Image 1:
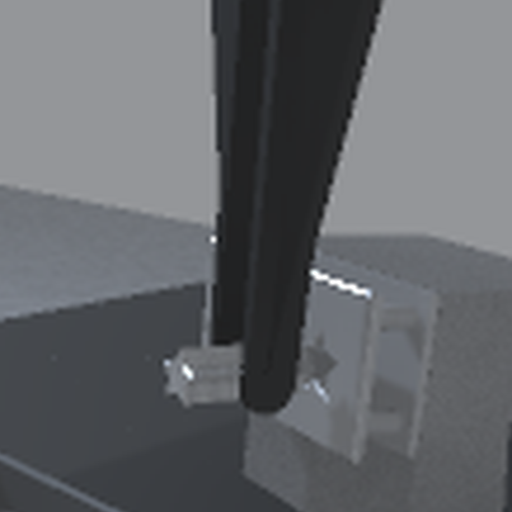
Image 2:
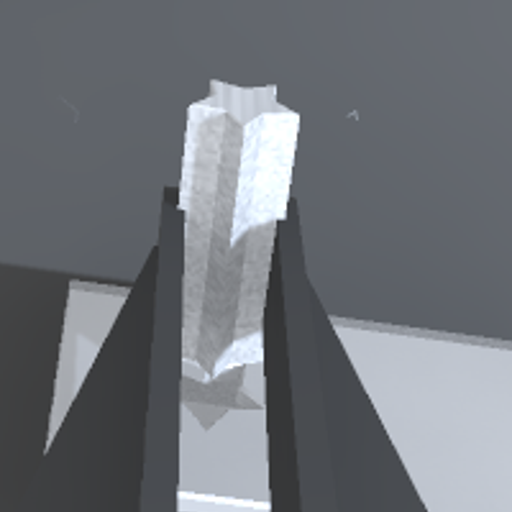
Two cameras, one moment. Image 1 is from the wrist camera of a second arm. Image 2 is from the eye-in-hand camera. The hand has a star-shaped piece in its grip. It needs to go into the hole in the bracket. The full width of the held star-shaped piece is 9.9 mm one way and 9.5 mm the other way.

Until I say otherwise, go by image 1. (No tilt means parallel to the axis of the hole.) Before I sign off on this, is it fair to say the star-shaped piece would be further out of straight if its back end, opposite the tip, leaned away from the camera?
No
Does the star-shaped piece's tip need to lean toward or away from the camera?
It needs to lean toward the camera.
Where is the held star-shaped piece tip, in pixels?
x=296, y=366
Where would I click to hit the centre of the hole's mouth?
x=316, y=364
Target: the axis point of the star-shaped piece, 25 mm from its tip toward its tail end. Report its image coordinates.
x=187, y=376
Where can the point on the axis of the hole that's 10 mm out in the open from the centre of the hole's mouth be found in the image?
x=273, y=367
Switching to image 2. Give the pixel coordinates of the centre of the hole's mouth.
x=206, y=387
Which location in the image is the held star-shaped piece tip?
x=213, y=350
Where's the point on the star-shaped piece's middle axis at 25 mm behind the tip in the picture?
x=241, y=124
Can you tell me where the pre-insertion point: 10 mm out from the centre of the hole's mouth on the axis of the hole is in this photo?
x=222, y=305
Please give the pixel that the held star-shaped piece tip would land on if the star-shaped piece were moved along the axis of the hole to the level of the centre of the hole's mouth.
x=205, y=387
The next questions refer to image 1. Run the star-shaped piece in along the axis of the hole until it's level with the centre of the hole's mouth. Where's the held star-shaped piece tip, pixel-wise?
x=316, y=364
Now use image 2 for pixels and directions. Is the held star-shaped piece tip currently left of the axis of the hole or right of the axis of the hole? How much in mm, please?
left, 0.1 mm
